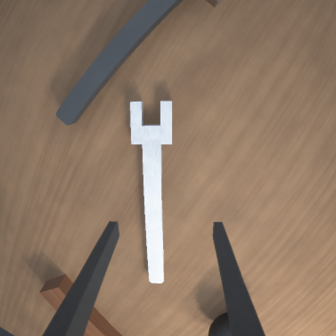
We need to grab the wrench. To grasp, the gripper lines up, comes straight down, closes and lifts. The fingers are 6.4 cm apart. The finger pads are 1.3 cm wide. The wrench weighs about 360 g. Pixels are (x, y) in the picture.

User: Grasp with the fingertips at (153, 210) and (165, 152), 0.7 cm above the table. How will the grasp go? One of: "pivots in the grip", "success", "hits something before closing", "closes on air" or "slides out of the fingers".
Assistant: hits something before closing
